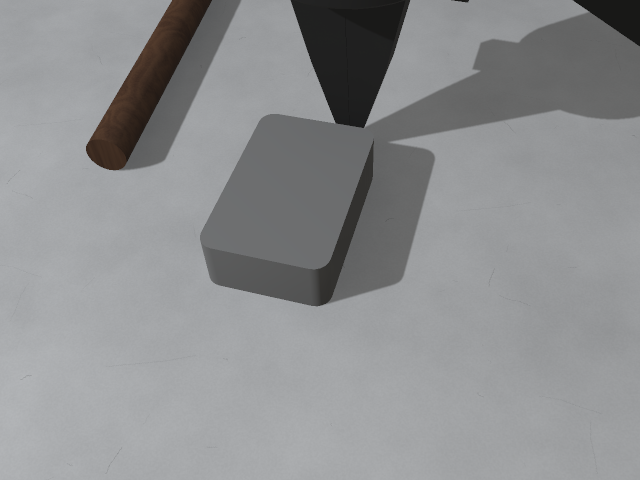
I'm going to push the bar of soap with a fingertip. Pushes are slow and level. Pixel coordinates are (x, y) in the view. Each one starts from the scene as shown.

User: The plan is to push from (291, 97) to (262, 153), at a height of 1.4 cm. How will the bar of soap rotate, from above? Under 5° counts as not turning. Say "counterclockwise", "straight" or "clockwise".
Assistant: counterclockwise

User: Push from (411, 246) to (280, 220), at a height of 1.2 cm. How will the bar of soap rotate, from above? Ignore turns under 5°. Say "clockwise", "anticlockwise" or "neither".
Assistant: clockwise

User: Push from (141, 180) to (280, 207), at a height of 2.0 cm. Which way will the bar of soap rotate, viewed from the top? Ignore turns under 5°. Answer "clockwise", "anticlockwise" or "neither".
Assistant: anticlockwise

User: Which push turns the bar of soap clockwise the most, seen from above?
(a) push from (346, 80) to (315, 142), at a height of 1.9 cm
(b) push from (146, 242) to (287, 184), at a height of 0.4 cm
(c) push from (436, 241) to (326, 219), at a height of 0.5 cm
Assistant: (b)

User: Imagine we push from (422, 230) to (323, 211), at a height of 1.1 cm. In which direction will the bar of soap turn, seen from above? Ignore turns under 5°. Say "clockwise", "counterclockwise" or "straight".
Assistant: straight

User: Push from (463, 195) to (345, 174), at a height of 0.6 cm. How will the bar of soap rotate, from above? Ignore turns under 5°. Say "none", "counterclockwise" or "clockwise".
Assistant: counterclockwise

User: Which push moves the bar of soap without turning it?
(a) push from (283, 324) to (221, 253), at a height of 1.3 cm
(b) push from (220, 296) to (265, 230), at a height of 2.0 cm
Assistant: (b)

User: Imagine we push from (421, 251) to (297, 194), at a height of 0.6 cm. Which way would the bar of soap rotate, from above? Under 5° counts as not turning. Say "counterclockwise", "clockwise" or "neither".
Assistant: counterclockwise

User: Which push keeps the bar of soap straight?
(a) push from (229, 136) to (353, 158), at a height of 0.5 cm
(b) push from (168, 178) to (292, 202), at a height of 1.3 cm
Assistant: (b)
